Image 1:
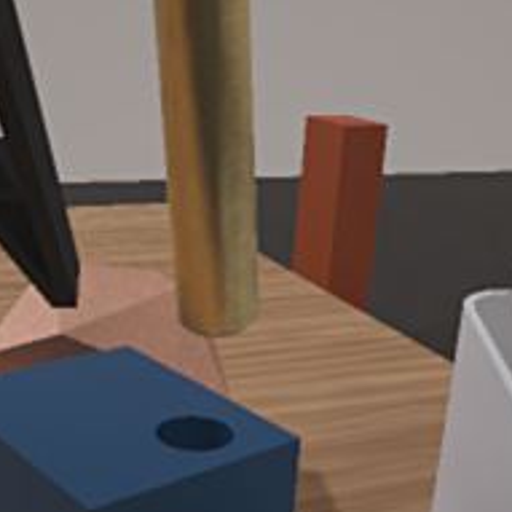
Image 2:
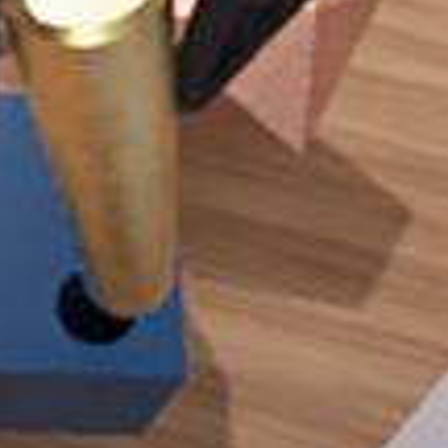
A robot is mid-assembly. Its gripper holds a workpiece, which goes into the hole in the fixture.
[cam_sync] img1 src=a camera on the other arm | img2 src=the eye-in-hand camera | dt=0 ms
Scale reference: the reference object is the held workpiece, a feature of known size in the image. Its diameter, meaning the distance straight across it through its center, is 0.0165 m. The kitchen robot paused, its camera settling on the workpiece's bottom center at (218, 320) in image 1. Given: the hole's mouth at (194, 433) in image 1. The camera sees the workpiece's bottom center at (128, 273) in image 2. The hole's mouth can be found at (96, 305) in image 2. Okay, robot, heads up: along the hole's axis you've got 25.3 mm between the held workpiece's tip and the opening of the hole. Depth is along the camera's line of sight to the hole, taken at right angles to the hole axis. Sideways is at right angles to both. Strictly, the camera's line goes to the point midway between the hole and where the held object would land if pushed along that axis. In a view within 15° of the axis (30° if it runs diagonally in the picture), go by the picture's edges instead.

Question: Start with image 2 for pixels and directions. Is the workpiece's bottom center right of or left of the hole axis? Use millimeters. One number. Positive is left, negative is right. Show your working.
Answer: Bottom at (128, 273), hole at (96, 305)
Gap along the axis ≈ 25.3 mm
Pushed straight in, it lands at (111, 315)
Its miss has a component of 17.2 px right
Scale that way ≈ 4.98 px/mm
Offset = 17.2 / 4.98 = 3.5 mm
Answer: -3.5

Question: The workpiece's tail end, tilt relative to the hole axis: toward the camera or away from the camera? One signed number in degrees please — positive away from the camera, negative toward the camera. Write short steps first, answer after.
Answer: Bottom at (128, 273)
50 mm back along its center line: (112, 164)
If it were straight, that would be at (180, 144)
The difference has a component of 38.9 px toward the camera
At about 6.56 px/mm, that's 38.9 / 6.56 = 5.9 mm
Its tail end leans asin(5.9 / 50) = 7° that way, so its bottom points away from the camera
Answer: -7
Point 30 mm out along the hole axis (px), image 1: (201, 297)
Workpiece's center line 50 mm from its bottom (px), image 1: (204, 68)
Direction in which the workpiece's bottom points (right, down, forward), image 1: [0.05, 0.87, 0.49]
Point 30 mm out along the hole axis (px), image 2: (114, 252)
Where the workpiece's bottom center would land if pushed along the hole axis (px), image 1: (211, 433)

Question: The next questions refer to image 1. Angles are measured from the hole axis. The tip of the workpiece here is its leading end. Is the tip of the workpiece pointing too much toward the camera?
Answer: No

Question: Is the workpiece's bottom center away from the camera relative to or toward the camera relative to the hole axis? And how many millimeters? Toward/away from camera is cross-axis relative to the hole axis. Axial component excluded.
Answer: Away, 0.4 mm

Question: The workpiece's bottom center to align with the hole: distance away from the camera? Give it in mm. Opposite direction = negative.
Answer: -0.4
